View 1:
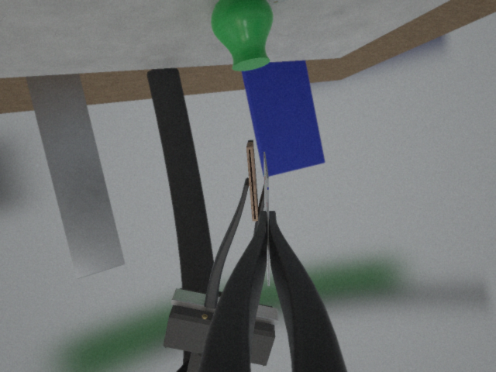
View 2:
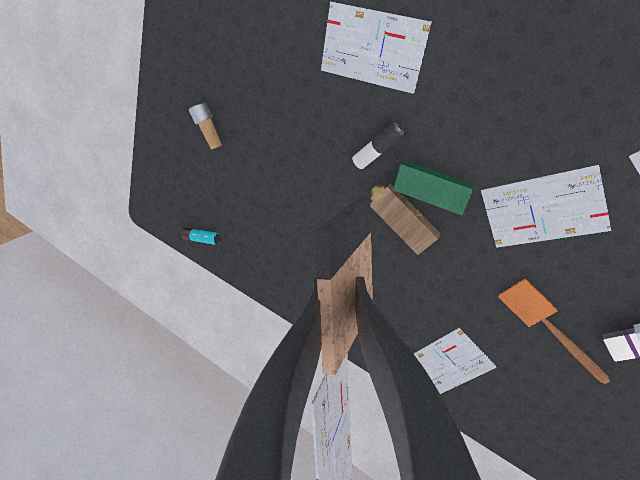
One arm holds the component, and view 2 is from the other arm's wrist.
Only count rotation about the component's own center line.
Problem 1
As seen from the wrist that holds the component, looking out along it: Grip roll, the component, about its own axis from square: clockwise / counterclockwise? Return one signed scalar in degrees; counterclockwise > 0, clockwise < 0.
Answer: 0

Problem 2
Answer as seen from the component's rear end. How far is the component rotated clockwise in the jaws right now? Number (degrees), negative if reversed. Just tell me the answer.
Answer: 0
